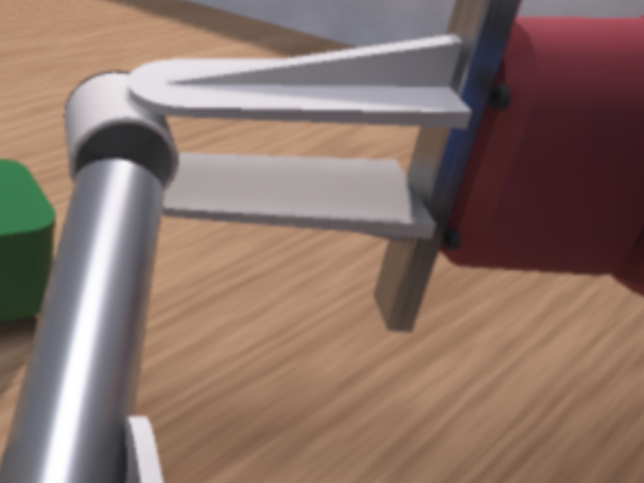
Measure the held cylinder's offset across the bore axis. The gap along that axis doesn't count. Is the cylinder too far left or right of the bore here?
left
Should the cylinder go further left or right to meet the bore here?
right
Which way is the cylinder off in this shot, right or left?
It's off to the left.
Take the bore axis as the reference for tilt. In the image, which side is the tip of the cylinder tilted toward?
Right
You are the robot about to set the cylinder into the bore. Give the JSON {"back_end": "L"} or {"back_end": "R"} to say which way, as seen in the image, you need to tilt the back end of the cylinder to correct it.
{"back_end": "R"}
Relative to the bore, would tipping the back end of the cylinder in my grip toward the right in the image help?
Yes
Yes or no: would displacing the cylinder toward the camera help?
No
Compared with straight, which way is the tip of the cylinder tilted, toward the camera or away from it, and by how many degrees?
Toward the camera, 11.8°
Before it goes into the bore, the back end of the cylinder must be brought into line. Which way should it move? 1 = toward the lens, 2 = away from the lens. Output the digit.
1
